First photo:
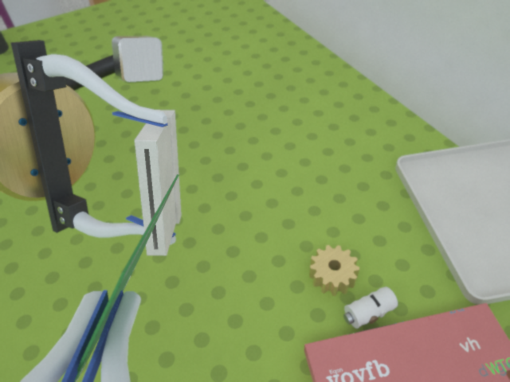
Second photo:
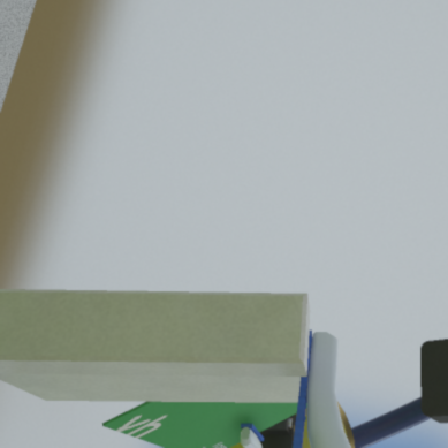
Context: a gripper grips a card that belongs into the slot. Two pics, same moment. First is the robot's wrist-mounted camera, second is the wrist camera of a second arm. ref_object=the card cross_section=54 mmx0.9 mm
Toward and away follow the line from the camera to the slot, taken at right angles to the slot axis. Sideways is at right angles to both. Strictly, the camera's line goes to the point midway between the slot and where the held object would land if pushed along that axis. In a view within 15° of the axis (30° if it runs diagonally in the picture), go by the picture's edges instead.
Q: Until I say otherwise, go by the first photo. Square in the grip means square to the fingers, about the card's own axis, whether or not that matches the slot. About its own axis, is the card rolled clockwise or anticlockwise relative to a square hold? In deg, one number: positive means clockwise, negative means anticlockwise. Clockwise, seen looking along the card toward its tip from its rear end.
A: 26
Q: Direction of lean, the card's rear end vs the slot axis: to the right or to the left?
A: Left
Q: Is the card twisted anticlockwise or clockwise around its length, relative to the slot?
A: Clockwise
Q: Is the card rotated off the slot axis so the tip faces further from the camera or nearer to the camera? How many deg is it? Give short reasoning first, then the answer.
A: Tip at (153,225)
50 mm back along its center line: (123,283)
If it were straight, that would be at (126,299)
The difference has a component of 13.2 px nearer to the camera
At about 2.29 px/mm, that's 13.2 / 2.29 = 5.8 mm
Its rear end leans asin(5.8 / 50) = 7° that way, so its tip points further from the camera
Final answer: 7° further
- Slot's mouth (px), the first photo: (151,202)
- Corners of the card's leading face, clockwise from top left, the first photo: (175,176), (177,177), (133,271), (131,270)
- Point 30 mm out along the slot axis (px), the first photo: (137,234)
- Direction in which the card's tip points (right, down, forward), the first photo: [-0.02, -0.34, 0.94]
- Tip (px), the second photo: (194,378)
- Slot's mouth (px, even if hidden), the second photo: (181,380)
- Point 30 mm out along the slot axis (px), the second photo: (204,403)
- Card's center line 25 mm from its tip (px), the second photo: (221,396)
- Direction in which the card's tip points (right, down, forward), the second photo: [-0.09, -0.50, -0.86]
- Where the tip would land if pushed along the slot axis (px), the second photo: (178,361)
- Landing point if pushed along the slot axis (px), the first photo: (161,205)
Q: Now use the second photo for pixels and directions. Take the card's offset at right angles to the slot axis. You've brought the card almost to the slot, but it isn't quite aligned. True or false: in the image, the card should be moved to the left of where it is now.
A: False
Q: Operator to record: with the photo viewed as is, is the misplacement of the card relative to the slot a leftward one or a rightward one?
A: Leftward
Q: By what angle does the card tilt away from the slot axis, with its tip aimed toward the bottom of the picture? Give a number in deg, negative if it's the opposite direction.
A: -1
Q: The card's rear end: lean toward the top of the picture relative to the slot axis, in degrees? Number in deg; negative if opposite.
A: -1
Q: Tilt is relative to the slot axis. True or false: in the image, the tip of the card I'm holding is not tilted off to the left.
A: False
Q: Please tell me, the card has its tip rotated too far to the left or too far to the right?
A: Too far to the left.
